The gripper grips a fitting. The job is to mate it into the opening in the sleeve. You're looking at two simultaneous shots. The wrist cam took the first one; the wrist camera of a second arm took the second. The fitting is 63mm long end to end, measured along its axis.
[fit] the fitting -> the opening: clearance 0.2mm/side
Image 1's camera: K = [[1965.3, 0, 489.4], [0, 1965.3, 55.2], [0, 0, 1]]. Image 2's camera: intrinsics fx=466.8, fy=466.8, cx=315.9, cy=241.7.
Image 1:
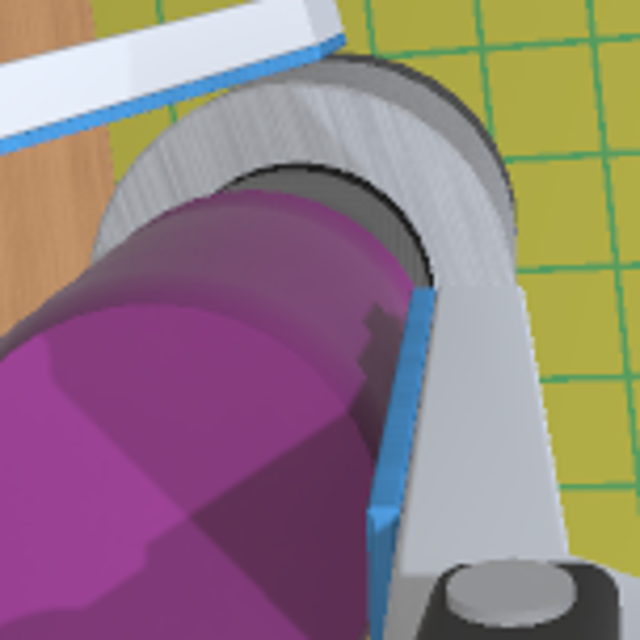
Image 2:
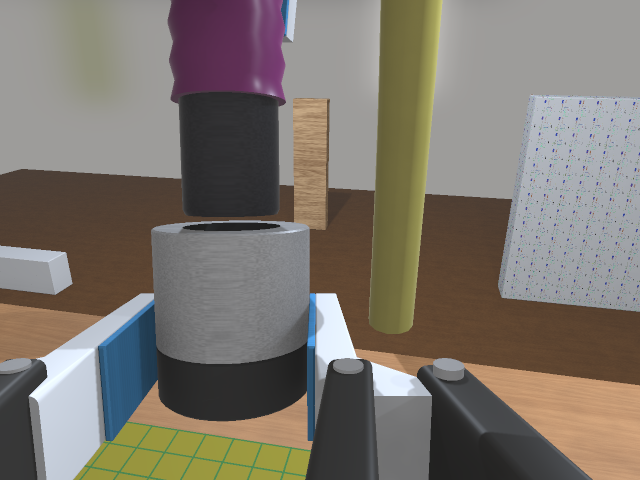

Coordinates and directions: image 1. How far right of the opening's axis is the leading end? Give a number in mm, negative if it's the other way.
0

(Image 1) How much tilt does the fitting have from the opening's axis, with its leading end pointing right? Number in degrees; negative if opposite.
0.0

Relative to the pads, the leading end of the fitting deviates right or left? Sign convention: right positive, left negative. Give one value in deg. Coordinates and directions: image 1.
0.0
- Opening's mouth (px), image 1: (300, 296)
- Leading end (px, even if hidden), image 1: (296, 302)
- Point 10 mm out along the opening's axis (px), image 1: (285, 319)
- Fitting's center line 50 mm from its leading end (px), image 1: (197, 462)
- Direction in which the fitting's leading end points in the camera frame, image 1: [0.02, -0.07, 1.00]
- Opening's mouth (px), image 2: (232, 226)
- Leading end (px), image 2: (232, 213)
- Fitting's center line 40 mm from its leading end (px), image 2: (227, 40)
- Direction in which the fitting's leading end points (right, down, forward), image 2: [0.00, 0.99, 0.12]
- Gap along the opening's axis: 3 mm
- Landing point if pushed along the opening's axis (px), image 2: (232, 226)
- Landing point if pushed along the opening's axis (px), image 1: (300, 295)
